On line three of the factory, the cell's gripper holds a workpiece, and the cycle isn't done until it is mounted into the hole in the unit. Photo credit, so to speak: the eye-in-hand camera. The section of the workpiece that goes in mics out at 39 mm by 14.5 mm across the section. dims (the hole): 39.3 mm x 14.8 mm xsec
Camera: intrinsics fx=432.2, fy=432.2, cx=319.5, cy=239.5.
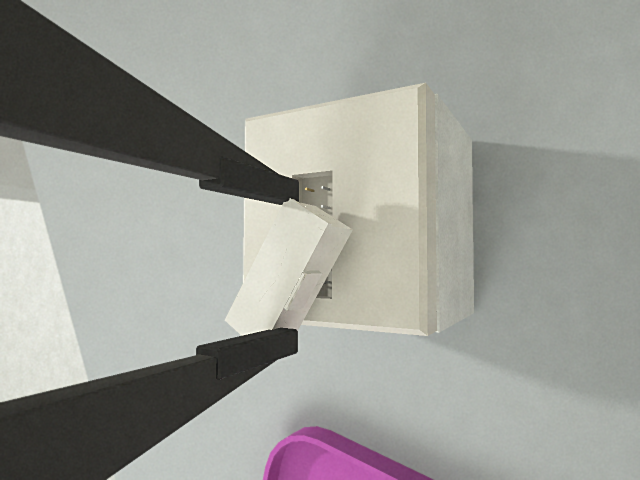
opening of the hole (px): (311, 234)
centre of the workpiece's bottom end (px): (304, 273)
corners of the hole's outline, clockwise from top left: (292, 174), (332, 170), (332, 298), (291, 296)
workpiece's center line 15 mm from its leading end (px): (275, 274)
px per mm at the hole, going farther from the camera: 2.7
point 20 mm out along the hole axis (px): (274, 230)
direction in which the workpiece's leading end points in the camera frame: [0.49, 0.05, 0.87]
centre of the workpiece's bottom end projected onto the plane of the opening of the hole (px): (311, 273)
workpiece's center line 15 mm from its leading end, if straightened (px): (275, 274)

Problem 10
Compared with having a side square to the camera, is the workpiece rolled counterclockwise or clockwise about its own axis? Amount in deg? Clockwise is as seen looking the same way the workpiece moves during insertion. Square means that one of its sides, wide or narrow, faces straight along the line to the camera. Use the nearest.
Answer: clockwise, 34.4°

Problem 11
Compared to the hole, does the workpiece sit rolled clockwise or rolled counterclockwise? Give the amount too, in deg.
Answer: clockwise, 31.4°

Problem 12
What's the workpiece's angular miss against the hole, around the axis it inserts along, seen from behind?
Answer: 31.4 degrees clockwise

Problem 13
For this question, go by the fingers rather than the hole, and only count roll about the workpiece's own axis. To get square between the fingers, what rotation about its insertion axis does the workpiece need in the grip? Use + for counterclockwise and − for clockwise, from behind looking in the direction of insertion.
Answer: 31.4°

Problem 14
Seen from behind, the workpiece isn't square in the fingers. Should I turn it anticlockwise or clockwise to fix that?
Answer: anticlockwise

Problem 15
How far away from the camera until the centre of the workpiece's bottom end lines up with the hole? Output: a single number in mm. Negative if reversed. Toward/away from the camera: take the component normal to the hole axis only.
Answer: 0.4
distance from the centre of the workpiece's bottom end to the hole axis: 12.1 mm
